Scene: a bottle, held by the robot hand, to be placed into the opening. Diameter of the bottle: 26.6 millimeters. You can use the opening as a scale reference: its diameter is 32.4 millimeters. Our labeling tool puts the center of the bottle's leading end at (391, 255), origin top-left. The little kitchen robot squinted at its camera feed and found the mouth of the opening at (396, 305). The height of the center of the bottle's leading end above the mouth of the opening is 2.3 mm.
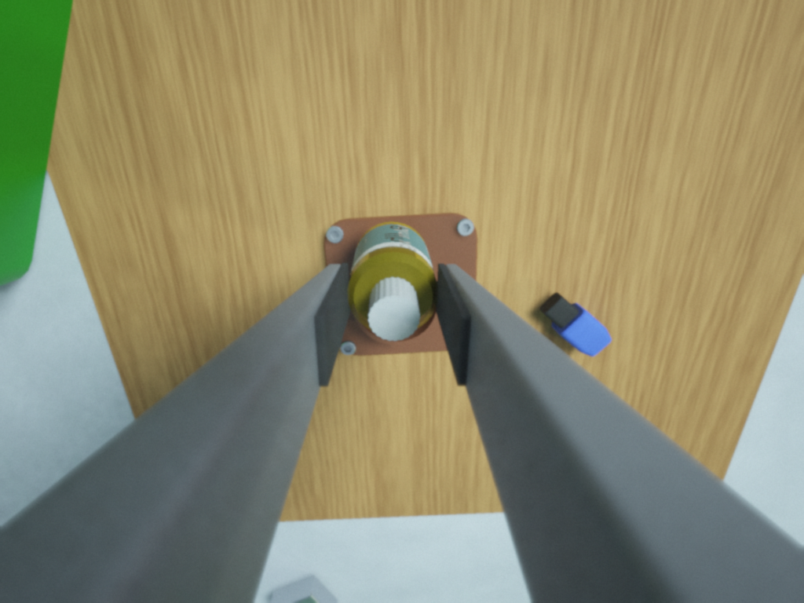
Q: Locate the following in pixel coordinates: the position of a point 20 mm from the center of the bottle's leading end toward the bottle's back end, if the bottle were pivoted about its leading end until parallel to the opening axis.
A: (391, 271)
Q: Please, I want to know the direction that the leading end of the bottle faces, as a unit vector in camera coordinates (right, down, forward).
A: [-0.04, -0.44, 0.90]
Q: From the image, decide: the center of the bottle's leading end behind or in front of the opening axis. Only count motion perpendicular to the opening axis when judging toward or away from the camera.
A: in front
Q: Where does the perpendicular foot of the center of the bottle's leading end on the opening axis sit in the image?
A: (396, 308)
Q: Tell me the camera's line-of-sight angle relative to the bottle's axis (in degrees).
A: 19°
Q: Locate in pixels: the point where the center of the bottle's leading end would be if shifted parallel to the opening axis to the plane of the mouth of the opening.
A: (391, 254)
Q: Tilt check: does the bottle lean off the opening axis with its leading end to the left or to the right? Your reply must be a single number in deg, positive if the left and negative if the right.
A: 1
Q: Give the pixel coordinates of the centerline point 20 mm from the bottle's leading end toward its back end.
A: (392, 275)
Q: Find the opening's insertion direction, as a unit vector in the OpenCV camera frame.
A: [-0.03, -0.37, 0.93]
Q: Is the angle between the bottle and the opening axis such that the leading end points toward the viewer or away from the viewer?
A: toward
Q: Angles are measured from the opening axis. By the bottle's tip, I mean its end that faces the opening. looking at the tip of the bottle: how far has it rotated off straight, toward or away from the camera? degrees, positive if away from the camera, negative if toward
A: -5°
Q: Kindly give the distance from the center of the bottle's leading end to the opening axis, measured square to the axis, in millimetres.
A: 21.3 mm
